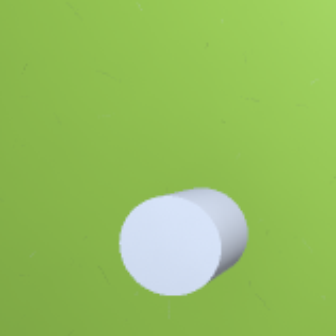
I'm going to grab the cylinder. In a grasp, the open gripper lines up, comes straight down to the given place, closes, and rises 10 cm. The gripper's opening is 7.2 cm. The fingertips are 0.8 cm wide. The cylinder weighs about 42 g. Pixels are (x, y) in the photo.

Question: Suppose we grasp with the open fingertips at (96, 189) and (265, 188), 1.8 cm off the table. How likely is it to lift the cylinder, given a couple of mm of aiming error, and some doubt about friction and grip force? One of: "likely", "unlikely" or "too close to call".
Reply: unlikely
